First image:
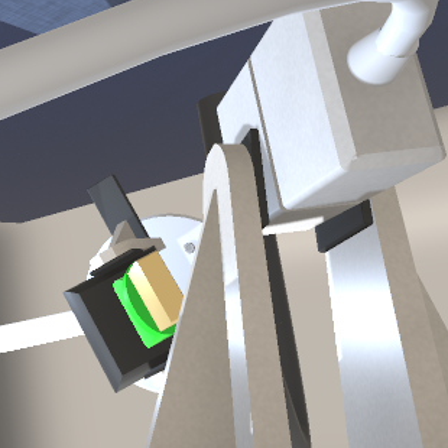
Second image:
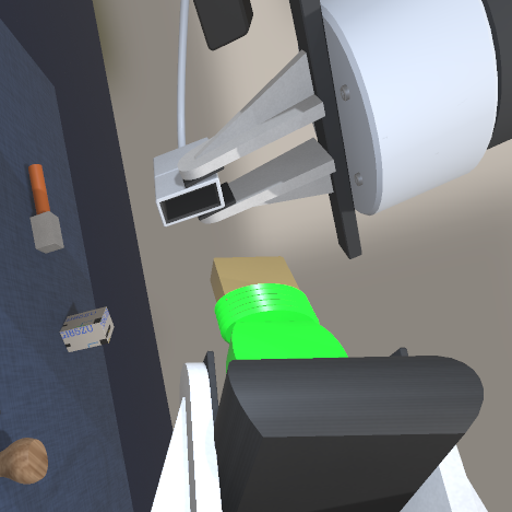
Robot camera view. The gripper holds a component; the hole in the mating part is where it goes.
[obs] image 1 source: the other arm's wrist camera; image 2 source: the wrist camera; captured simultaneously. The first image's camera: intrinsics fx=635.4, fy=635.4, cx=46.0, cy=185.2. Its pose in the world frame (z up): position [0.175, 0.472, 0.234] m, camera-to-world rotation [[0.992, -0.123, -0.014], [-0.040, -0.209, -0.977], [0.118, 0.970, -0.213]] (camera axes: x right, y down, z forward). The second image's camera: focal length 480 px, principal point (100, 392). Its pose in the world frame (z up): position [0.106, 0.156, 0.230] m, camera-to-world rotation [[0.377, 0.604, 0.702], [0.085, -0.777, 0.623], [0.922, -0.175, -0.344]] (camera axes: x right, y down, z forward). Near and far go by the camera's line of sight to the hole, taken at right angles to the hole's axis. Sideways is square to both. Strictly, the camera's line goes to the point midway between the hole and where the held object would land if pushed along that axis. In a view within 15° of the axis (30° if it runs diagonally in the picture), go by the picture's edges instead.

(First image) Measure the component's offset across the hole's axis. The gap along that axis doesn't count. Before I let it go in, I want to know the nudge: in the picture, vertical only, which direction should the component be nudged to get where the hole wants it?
Up
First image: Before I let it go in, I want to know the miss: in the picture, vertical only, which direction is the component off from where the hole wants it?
Down
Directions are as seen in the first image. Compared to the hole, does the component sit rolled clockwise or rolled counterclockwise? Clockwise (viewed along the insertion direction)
clockwise
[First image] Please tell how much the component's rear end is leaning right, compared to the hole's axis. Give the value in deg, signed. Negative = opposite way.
0
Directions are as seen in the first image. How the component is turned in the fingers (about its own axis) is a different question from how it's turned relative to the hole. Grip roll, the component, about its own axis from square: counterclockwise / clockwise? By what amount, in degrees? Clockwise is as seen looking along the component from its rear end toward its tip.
clockwise, 1°
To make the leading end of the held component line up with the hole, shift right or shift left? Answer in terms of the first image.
right
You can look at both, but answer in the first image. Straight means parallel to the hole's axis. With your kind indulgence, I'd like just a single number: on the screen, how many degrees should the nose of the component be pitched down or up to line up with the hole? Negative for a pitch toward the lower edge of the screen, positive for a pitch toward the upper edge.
-3°
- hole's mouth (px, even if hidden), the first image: (262, 166)
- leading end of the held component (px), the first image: (164, 286)
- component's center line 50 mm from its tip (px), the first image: (141, 310)
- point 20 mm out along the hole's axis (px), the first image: (234, 192)
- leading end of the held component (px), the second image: (245, 267)
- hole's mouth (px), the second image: (190, 204)
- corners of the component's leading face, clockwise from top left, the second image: (214, 257), (280, 256), (275, 276), (211, 277)
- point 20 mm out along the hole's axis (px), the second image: (194, 228)
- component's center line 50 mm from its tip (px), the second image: (290, 382)
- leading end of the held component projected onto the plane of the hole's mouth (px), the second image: (218, 169)
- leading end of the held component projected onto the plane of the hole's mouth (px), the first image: (226, 243)
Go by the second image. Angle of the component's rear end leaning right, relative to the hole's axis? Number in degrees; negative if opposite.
+3
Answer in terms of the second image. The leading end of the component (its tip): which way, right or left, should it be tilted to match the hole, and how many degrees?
Right, 3°
